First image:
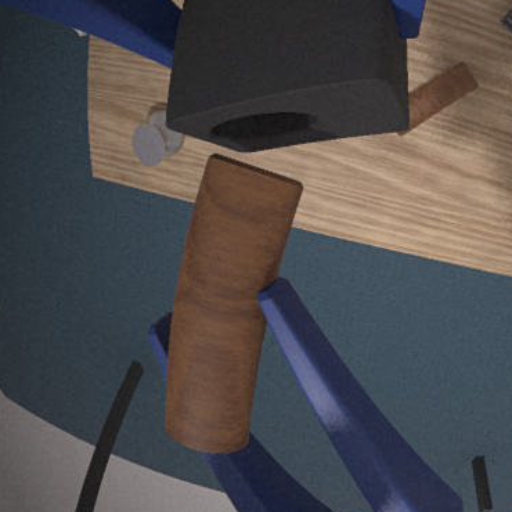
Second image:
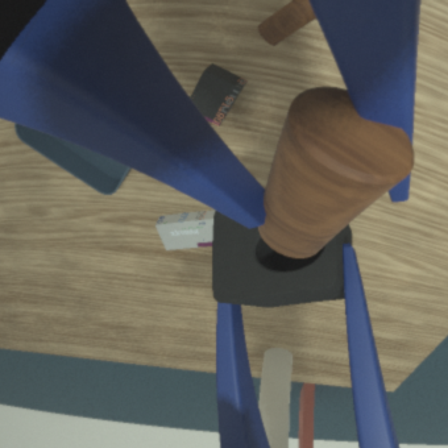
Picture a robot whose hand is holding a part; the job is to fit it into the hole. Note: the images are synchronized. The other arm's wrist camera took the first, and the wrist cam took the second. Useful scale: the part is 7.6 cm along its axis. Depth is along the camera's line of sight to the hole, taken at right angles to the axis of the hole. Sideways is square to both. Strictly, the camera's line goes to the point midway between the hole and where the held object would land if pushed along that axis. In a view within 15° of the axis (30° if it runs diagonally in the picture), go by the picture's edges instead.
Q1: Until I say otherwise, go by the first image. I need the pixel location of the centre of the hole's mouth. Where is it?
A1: (263, 127)

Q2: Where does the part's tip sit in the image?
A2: (257, 167)

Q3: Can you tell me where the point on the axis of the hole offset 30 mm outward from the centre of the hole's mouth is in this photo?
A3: (268, 257)

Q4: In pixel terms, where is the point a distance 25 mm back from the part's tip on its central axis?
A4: (229, 267)

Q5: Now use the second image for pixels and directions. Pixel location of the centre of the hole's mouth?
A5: (288, 245)

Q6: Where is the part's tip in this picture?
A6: (289, 233)

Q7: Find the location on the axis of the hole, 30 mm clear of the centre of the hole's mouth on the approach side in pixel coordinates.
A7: (262, 225)

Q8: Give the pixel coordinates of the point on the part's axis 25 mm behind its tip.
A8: (301, 212)

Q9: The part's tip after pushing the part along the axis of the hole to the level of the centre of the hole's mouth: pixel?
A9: (295, 238)

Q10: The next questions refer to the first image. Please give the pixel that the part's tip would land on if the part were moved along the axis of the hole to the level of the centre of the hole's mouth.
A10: (257, 131)

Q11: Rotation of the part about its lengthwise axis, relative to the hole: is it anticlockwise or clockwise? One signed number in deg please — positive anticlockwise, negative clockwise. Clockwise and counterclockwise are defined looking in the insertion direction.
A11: -30.5

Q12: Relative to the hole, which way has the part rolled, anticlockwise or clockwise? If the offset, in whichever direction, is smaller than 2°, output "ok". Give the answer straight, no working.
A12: clockwise

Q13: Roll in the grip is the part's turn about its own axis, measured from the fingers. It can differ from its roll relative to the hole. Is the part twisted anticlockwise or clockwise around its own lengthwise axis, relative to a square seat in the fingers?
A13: clockwise

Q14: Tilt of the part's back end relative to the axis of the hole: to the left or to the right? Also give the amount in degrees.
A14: left, 21.0°

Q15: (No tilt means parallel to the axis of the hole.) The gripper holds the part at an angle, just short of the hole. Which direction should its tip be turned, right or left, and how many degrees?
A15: Left, 21.0 degrees

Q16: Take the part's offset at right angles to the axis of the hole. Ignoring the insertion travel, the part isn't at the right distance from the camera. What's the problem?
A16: It's too far from the camera.

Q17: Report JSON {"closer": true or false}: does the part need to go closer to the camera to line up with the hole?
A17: {"closer": true}
